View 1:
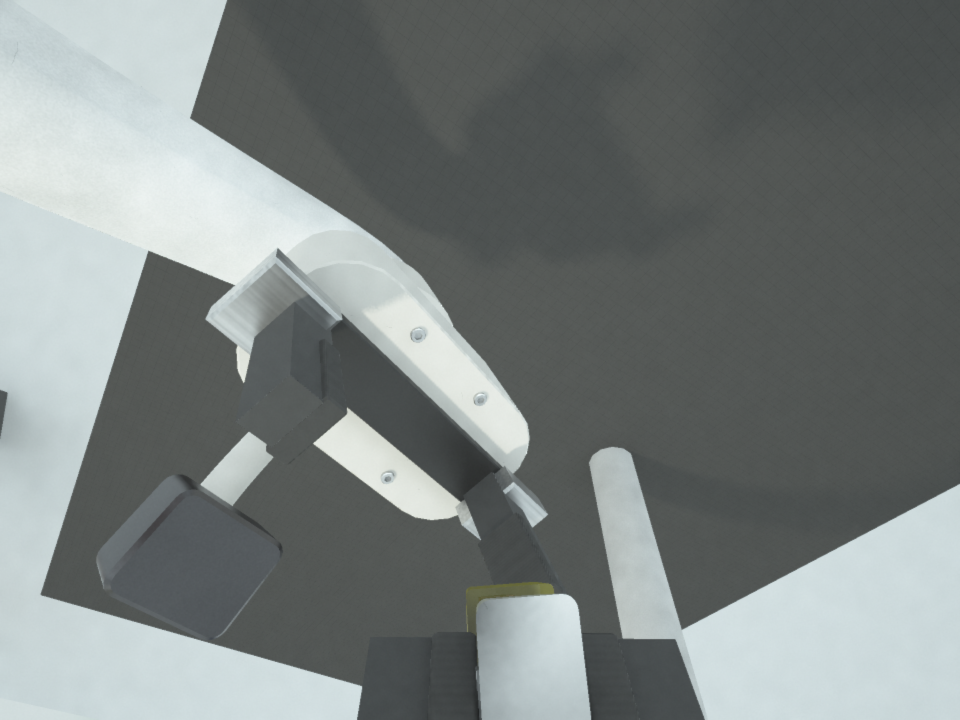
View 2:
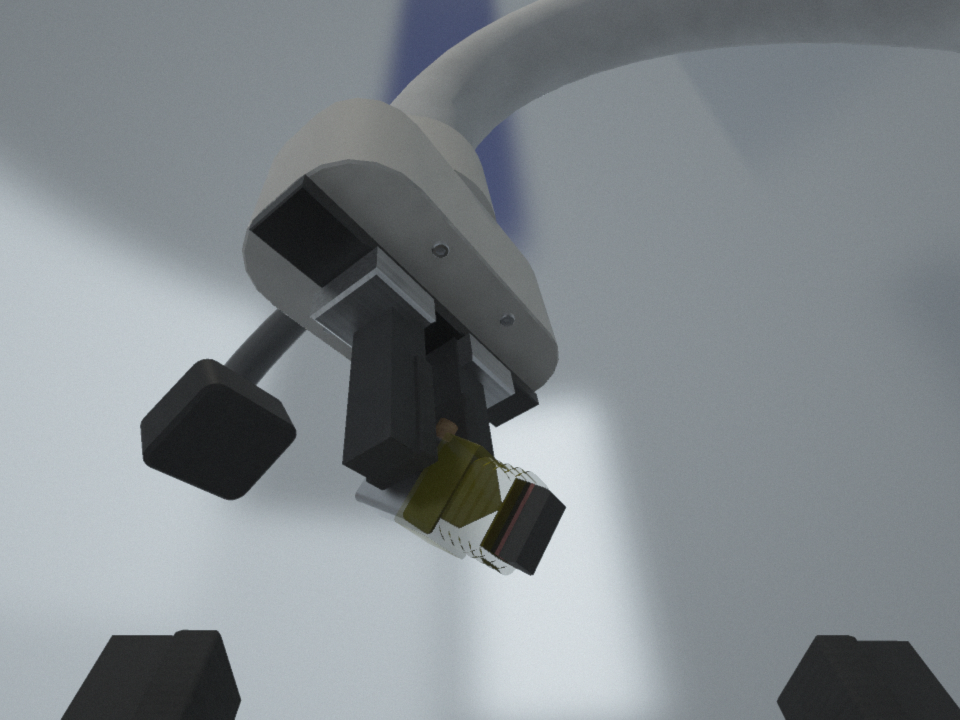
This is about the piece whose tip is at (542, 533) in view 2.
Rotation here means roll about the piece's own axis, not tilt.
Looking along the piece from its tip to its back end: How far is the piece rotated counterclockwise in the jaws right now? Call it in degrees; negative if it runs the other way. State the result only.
-5
